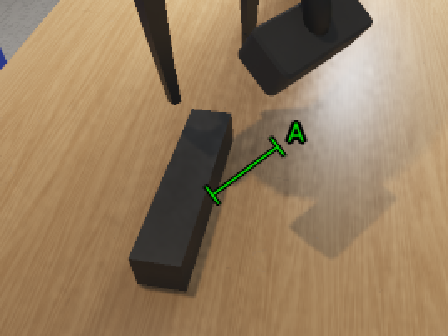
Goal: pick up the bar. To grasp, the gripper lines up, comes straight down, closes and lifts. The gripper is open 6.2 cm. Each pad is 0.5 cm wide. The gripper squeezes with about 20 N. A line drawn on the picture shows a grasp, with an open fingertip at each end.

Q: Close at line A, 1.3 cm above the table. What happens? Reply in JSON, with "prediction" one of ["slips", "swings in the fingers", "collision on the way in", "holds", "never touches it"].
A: {"prediction": "collision on the way in"}
